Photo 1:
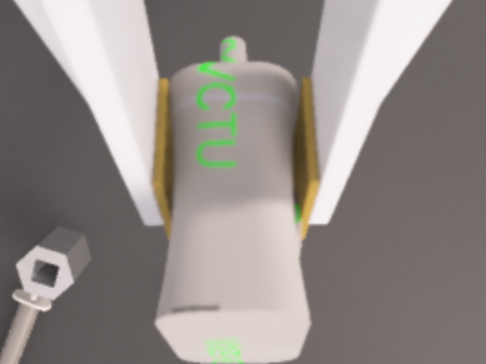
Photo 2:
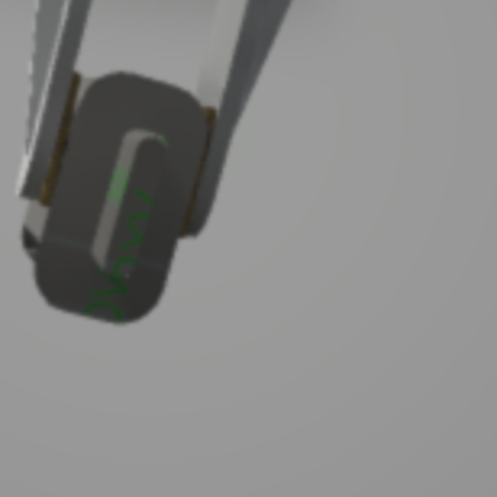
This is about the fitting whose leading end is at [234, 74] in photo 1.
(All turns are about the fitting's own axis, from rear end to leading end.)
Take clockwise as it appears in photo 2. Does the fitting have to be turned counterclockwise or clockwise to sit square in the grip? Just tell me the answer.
Counterclockwise
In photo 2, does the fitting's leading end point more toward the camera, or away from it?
Toward
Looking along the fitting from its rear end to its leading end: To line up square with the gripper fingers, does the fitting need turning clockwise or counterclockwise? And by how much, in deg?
2 degrees clockwise
